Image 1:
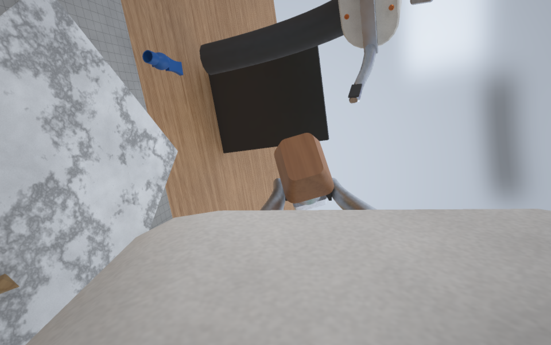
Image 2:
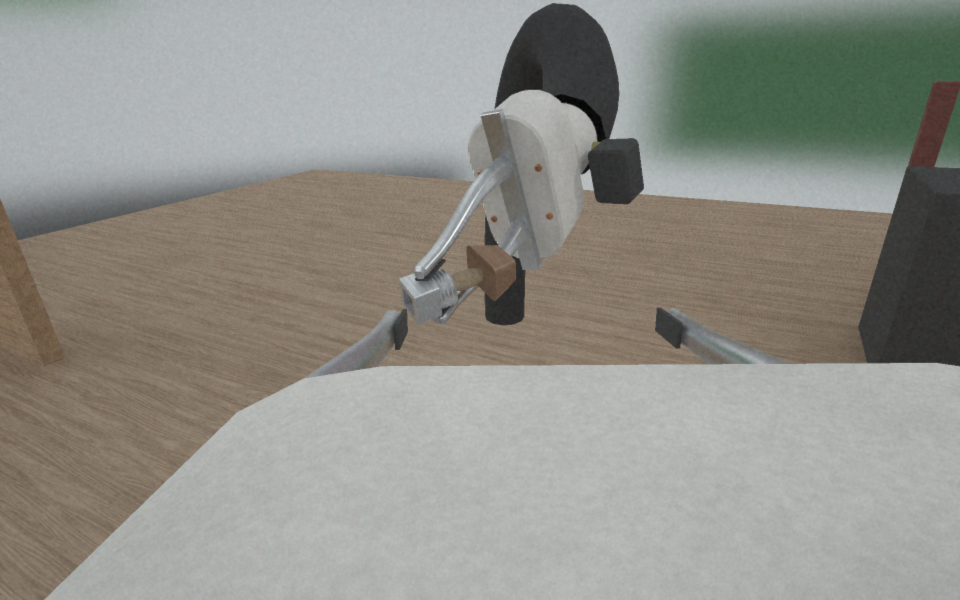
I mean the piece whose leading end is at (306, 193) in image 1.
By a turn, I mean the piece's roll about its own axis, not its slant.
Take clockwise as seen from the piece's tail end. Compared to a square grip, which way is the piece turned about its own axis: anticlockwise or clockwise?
anticlockwise

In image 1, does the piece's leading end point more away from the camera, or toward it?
away
